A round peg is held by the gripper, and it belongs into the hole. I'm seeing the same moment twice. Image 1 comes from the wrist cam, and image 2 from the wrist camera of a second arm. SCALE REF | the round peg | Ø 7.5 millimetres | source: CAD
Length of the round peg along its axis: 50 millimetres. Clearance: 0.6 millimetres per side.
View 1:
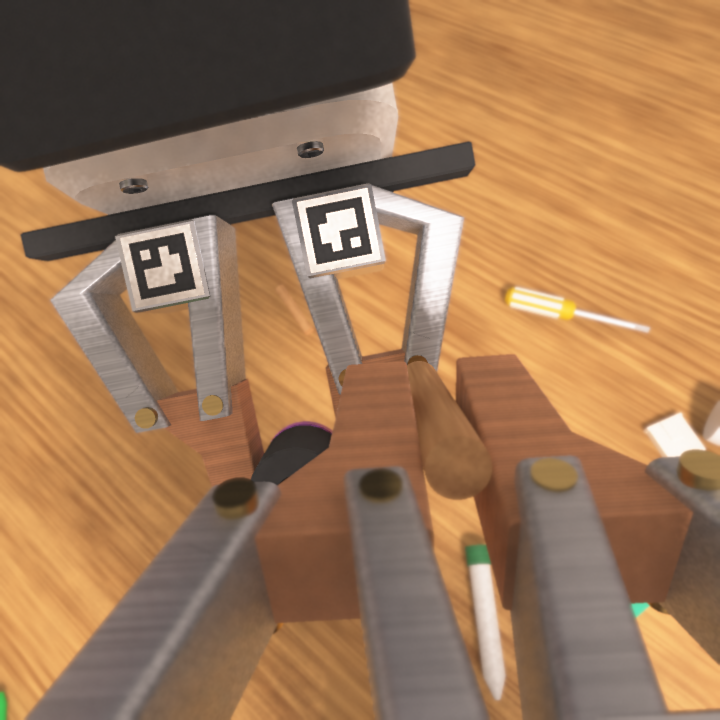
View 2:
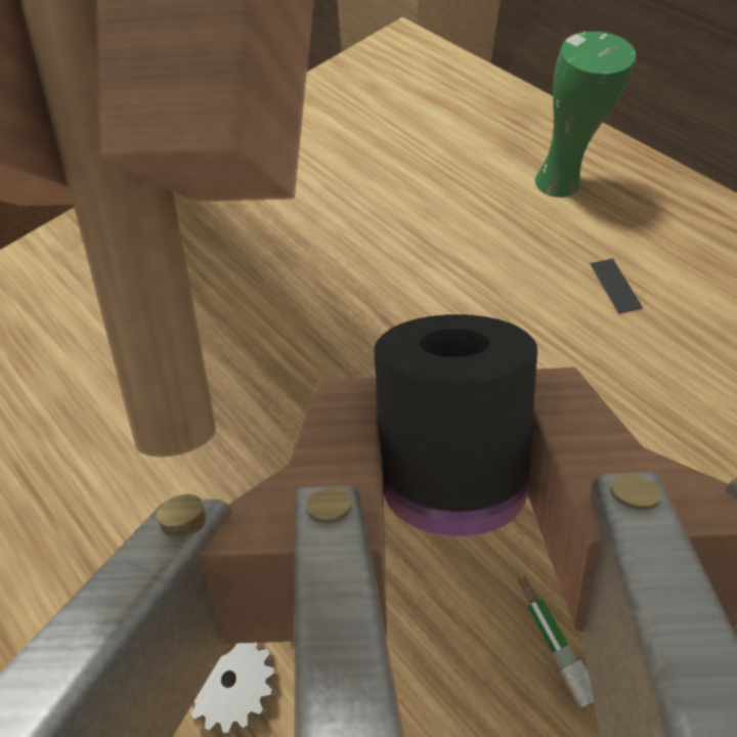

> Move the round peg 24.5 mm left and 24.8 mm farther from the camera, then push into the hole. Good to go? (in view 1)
Yes. It's already straight, so go ahead.
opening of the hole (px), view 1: [296, 495]
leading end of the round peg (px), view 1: [419, 379]
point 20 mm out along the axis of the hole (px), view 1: [283, 539]
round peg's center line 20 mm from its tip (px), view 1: [429, 403]
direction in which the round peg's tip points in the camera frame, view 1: [0.02, -0.17, 0.99]
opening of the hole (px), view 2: [454, 342]
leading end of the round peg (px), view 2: [176, 434]
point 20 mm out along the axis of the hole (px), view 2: [454, 175]
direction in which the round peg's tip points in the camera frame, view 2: [0.04, 0.91, 0.42]
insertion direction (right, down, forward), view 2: [0.07, 0.89, 0.44]
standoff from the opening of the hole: 0.5 mm
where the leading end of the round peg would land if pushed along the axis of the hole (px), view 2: [177, 439]
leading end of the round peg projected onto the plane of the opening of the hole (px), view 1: [418, 379]
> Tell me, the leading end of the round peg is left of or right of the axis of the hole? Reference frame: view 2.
left
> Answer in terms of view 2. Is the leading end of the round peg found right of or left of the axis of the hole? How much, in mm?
31.2 mm left
